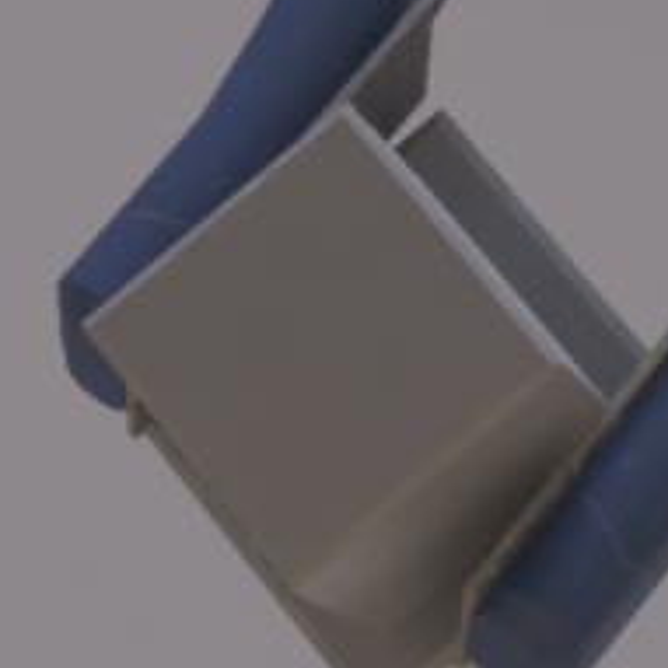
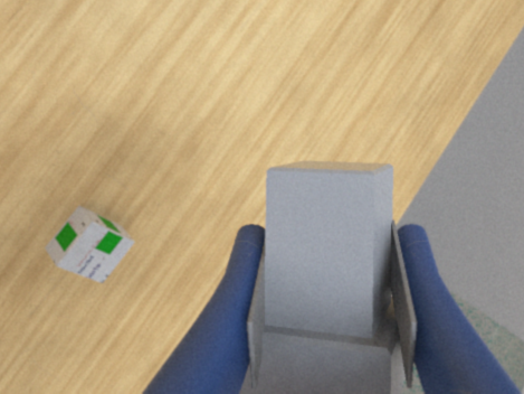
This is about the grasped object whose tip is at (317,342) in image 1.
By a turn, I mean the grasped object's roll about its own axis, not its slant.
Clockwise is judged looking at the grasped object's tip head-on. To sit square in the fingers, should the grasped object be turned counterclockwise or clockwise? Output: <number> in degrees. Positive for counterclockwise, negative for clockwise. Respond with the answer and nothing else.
16
